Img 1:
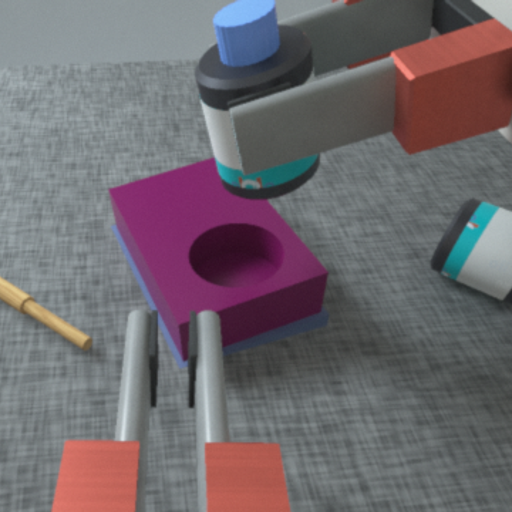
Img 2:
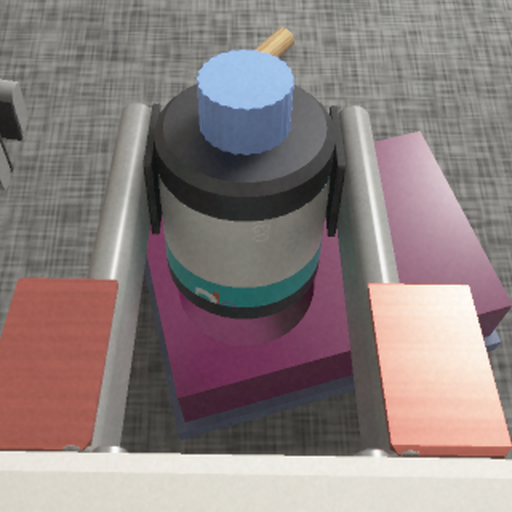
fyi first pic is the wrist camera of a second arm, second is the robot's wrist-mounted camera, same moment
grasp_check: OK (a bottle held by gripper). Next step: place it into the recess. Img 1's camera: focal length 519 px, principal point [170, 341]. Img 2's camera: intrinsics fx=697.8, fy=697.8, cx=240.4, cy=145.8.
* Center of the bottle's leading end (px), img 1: [269, 171]
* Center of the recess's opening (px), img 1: [235, 253]
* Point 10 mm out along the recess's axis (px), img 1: [235, 236]
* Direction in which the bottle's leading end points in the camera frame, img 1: [0.28, 0.60, 0.75]
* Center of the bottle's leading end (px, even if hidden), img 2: [243, 258]
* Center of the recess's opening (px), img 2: [245, 279]
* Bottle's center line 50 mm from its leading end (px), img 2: [245, 110]
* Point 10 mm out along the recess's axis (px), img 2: [245, 264]
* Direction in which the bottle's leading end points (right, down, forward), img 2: [-0.01, 0.73, 0.69]
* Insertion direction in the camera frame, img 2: [0.02, 0.59, 0.81]
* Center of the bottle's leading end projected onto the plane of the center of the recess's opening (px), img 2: [245, 319]
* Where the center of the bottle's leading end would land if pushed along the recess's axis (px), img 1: [265, 249]
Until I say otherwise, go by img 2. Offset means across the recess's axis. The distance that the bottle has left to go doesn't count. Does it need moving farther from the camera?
Yes.
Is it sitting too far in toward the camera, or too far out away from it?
Too far in toward the camera
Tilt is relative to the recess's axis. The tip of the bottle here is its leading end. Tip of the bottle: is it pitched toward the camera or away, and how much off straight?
Toward, 10.6°
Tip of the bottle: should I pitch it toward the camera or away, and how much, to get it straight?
Away, 10.6°
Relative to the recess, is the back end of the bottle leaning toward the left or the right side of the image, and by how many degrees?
Toward the right side, 1.5 degrees
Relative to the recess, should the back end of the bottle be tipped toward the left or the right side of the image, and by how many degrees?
Toward the left side, 1.5 degrees
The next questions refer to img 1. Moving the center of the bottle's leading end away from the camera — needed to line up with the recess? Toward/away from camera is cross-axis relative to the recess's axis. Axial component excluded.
No
